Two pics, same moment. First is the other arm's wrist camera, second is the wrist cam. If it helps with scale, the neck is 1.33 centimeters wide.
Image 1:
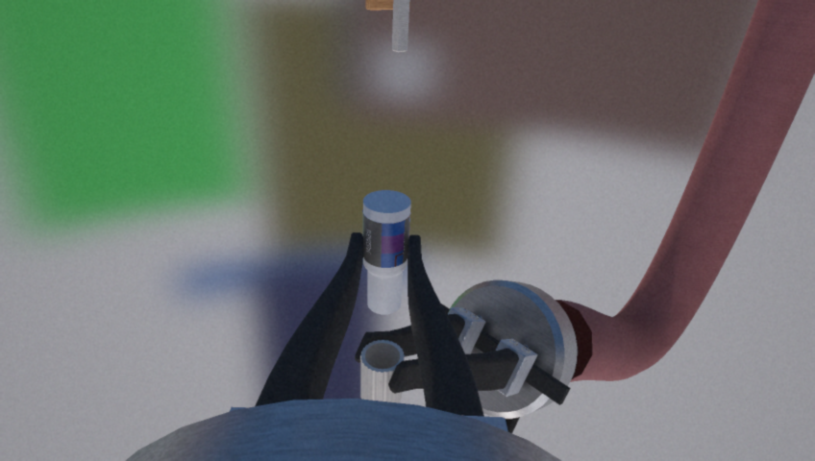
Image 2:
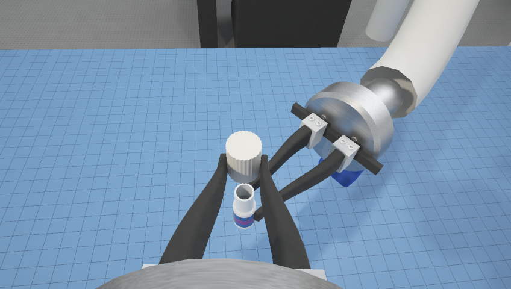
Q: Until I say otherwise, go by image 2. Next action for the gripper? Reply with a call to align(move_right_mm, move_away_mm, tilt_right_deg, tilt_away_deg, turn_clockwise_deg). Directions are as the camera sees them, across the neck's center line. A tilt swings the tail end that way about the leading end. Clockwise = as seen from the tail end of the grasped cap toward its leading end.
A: align(0.4, 0.2, 0, 0, 0)
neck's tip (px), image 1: x=384, y=303
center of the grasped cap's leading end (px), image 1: x=382, y=355
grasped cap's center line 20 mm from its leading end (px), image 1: x=381, y=387
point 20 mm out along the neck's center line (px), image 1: x=383, y=340
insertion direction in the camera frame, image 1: [0.04, -0.85, -0.53]
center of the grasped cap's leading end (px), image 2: x=243, y=169
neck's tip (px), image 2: x=244, y=191
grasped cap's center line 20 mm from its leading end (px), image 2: x=243, y=150
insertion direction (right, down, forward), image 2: [-0.02, 0.58, 0.81]
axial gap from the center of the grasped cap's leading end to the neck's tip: 29.3 mm
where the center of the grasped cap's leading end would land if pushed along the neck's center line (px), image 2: x=243, y=192
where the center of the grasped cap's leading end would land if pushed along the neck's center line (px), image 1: x=384, y=303
